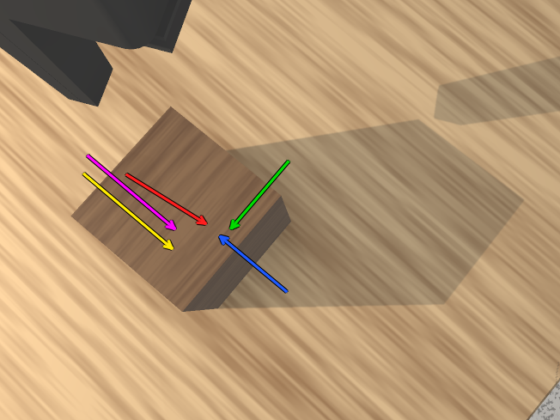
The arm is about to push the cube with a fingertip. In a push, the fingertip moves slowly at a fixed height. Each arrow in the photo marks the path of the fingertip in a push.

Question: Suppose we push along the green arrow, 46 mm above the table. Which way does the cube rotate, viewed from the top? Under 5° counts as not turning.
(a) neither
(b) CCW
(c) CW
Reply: c
